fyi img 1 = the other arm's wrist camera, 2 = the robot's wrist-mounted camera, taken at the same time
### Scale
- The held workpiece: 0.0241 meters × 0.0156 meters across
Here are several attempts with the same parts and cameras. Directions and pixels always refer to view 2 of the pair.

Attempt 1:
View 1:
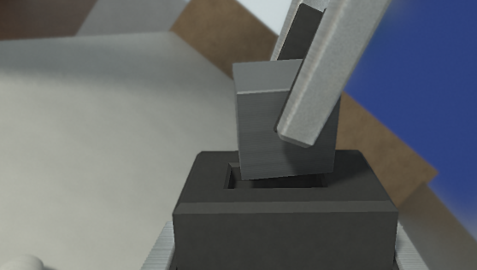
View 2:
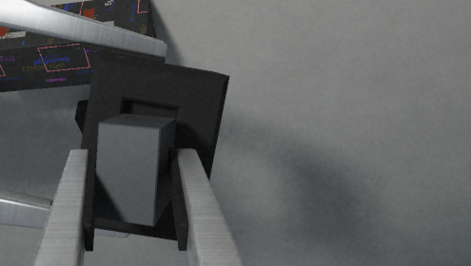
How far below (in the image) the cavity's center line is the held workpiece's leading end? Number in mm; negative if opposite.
2
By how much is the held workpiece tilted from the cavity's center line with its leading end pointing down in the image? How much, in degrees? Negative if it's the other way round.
3
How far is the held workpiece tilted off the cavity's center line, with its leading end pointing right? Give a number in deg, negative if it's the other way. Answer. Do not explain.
17
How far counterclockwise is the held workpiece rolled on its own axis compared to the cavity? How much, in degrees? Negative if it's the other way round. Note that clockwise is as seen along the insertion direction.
6
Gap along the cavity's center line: 4 mm

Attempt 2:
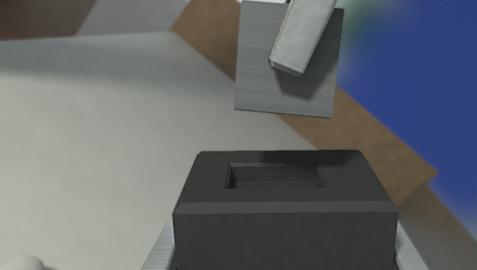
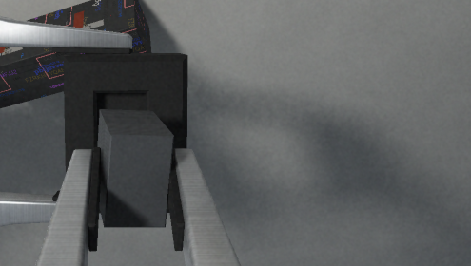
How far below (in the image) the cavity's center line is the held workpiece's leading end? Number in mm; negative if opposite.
2
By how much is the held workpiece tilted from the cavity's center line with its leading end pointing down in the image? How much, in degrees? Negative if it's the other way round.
-5
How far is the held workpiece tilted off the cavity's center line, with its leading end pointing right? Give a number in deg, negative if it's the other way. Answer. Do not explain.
-8
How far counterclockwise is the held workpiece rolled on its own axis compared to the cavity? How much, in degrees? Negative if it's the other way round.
-4
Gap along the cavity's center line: 18 mm

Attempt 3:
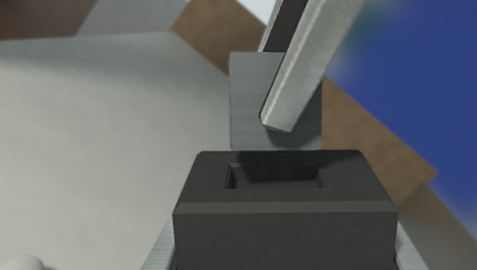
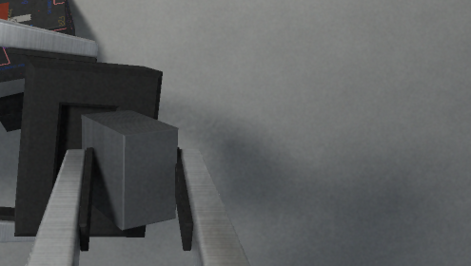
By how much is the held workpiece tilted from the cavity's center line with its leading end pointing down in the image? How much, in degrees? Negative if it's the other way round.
-2
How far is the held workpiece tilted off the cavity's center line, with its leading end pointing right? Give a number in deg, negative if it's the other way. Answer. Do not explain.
-15
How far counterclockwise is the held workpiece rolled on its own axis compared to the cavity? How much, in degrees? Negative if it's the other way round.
6
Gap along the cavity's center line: 5 mm
